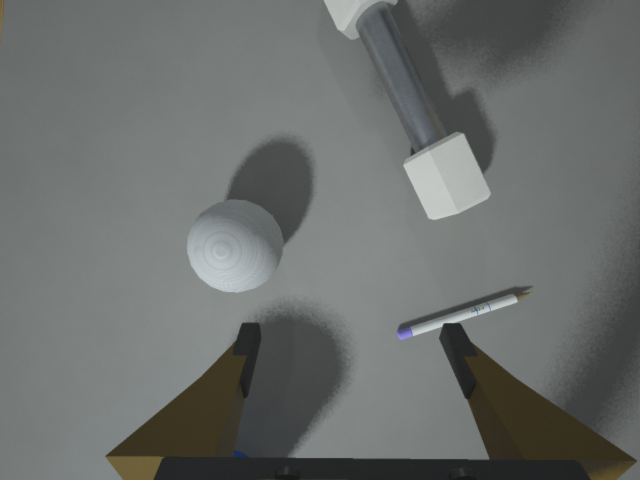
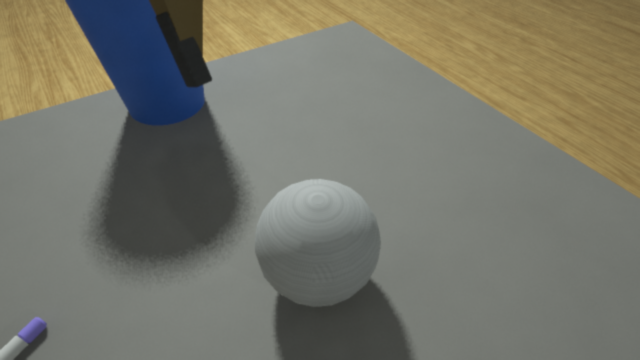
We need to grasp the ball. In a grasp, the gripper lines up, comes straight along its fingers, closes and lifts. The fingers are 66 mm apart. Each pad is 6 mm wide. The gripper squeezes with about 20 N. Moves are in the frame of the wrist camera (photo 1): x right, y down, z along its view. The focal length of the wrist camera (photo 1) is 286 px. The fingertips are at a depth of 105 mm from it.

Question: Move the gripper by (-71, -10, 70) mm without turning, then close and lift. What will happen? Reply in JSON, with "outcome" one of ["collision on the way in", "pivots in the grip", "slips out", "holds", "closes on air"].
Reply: {"outcome": "closes on air"}

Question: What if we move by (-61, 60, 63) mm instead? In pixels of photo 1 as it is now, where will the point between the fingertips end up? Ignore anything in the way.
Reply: (235, 397)

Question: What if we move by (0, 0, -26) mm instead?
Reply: (360, 359)
